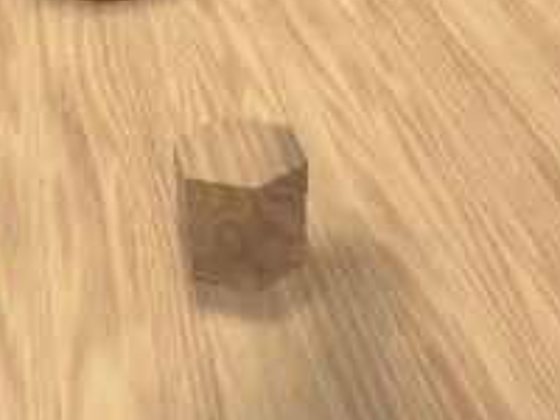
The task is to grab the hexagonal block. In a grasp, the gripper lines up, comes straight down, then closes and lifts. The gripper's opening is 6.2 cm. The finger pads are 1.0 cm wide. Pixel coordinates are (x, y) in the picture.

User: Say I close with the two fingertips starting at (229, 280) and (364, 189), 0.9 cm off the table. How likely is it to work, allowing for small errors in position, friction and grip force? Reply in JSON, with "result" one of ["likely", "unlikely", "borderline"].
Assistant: {"result": "borderline"}
